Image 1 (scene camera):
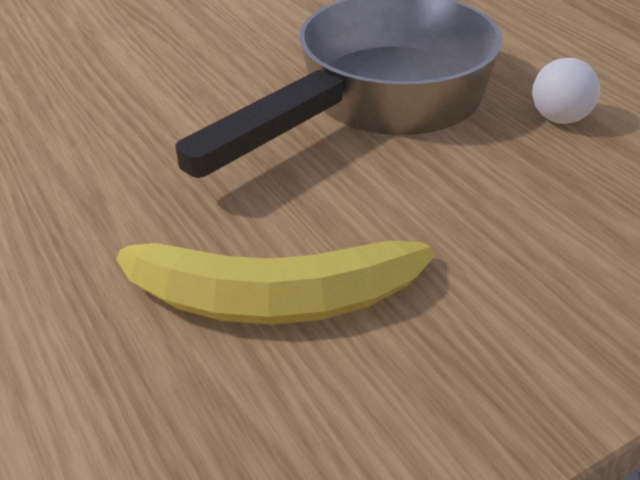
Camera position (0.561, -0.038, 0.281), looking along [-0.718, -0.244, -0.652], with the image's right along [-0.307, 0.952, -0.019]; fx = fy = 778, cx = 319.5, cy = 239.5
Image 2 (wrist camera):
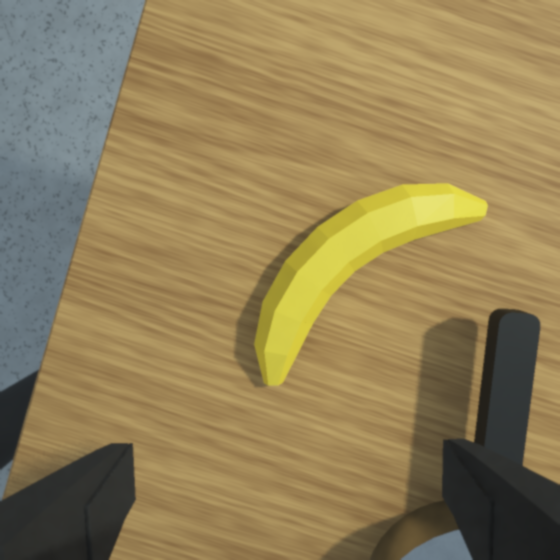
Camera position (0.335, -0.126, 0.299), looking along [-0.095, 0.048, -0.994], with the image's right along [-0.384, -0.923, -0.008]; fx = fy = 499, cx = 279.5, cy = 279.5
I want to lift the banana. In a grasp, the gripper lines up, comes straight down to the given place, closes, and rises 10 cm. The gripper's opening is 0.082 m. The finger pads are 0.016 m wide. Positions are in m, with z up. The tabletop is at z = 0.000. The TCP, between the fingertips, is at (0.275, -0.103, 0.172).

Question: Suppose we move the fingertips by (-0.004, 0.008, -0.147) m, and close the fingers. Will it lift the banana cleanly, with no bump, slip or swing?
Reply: No

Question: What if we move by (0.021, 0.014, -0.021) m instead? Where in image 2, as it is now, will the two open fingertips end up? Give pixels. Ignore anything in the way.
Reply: (86, 394) and (354, 390)
